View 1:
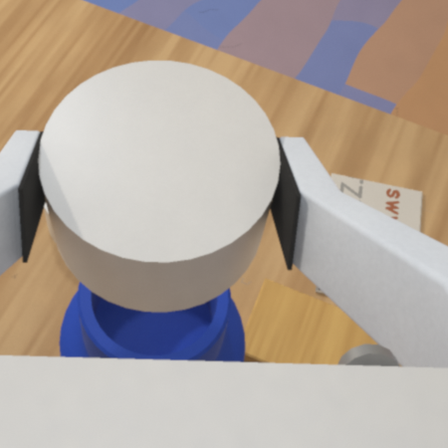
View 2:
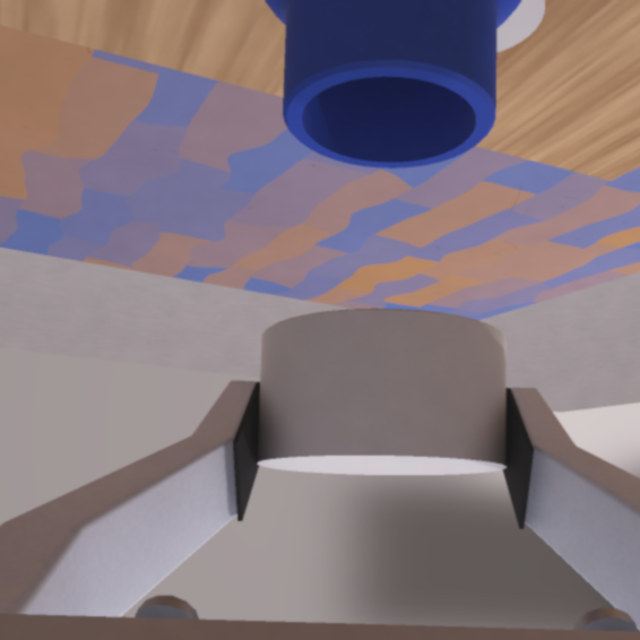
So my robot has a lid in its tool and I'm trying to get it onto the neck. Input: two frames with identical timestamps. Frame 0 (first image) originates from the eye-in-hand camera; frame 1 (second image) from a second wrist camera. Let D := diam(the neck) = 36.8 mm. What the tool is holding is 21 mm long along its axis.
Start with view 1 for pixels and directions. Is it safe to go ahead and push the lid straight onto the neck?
Yes. It's lined up and straight, so slide it straight on.
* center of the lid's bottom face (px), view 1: [157, 213]
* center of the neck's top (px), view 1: [154, 294]
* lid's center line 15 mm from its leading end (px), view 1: [158, 172]
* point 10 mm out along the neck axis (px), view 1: [154, 276]
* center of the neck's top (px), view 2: [388, 124]
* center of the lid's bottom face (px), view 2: [383, 341]
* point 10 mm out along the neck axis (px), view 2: [387, 179]
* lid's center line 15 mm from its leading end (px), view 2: [382, 429]
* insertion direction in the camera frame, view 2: [0.03, -1.00, 0.09]
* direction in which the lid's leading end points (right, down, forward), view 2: [0.02, -0.99, 0.12]
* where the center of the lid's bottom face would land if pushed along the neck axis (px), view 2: [388, 123]
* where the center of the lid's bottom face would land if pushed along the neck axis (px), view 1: [154, 294]
